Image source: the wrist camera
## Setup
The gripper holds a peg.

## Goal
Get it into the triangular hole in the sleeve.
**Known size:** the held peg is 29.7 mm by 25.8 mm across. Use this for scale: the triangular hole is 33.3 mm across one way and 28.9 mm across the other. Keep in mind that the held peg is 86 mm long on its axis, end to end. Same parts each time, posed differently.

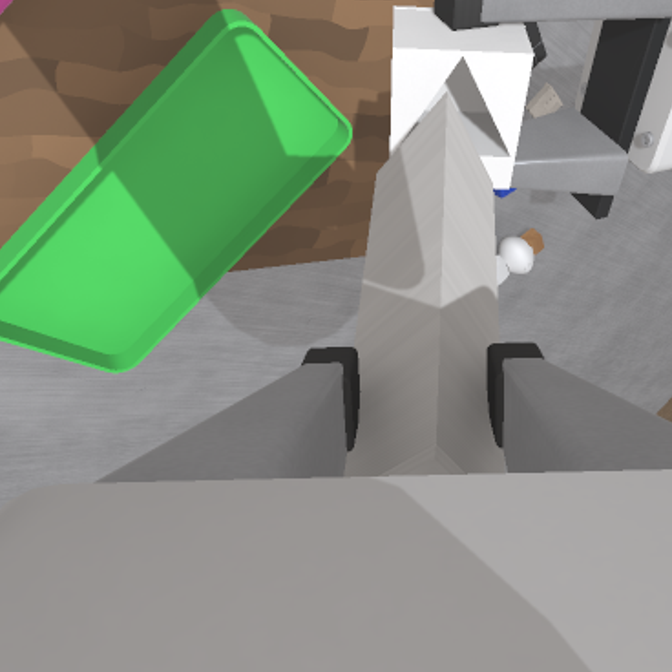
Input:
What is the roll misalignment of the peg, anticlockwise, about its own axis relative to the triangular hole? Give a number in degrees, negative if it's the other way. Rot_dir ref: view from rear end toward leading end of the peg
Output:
-2
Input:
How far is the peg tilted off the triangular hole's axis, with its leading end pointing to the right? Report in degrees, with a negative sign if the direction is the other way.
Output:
4
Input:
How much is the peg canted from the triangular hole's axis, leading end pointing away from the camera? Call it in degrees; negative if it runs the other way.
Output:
-7

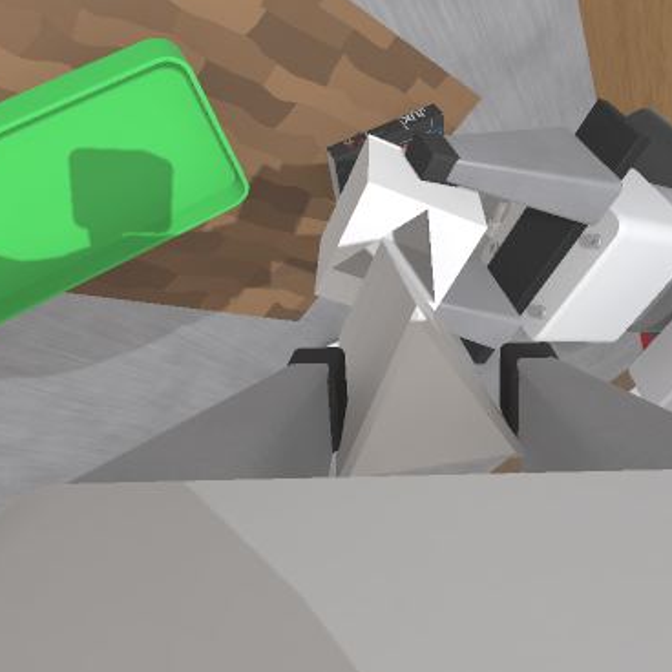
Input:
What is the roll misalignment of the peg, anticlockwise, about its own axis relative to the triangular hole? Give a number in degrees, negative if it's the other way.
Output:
29
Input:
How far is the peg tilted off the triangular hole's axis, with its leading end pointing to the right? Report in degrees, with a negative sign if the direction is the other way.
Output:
-4
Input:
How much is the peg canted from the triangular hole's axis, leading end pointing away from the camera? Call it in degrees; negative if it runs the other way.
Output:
27

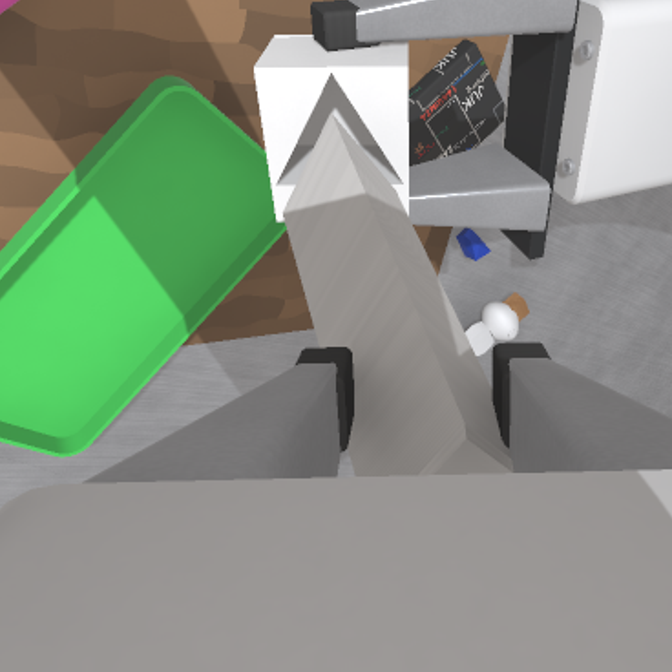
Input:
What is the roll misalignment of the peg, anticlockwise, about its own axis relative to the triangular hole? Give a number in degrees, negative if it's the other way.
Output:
2
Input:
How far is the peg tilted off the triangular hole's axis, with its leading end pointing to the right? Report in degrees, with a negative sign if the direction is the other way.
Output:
-20
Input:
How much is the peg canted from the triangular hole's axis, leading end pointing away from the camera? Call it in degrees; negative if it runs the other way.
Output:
-6
